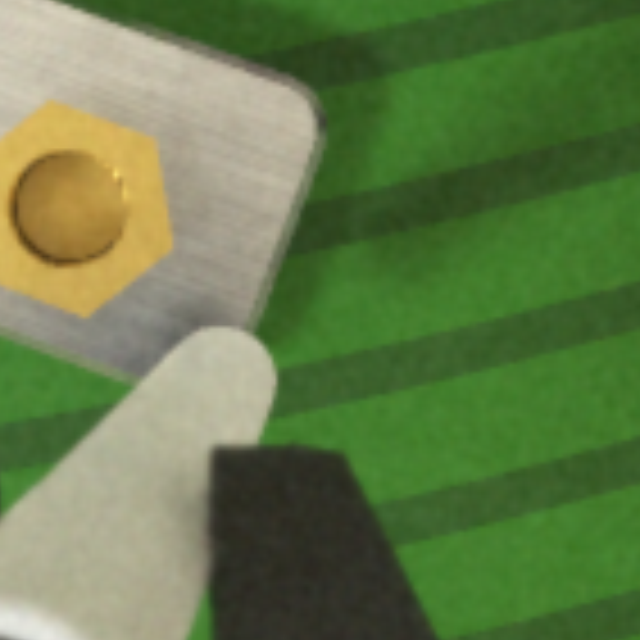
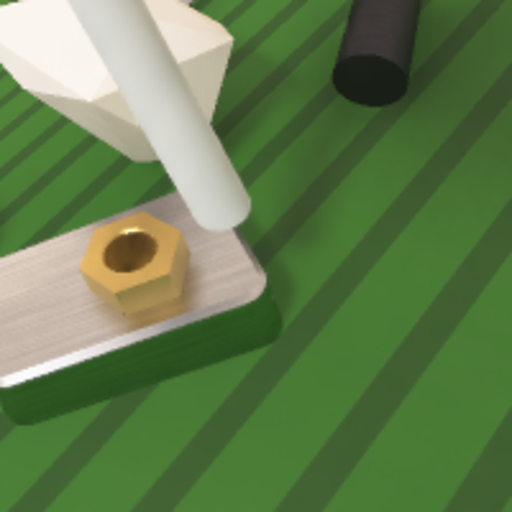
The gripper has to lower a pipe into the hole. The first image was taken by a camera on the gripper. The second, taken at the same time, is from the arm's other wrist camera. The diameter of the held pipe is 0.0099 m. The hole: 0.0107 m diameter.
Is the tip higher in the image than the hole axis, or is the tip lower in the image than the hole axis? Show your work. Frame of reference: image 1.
Tip at (220, 380), hole at (67, 208)
Gap along the axis ≈ 10.3 mm
Pushed straight in, it lands at (215, 369)
Its miss has a component of 161.5 px toward the bottom of the picture
Scale that way ≈ 10.41 px/mm
Offset = 161.5 / 10.41 = 15.5 mm
=> Lower

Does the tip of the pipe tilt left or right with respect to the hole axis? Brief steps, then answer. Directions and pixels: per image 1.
Tip at (220, 380)
50 mm back along its center line: (168, 462)
If it were straight, that would be at (254, 460)
The difference has a component of 85.8 px left
At about 15.69 px/mm, that's 85.8 / 15.69 = 5.5 mm
Its tail end leans asin(5.5 / 50) = 6° that way, so its tip points right
=> Right
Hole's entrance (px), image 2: (129, 250)
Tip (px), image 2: (222, 208)
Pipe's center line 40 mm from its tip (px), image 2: (124, 33)
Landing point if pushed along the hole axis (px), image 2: (238, 250)
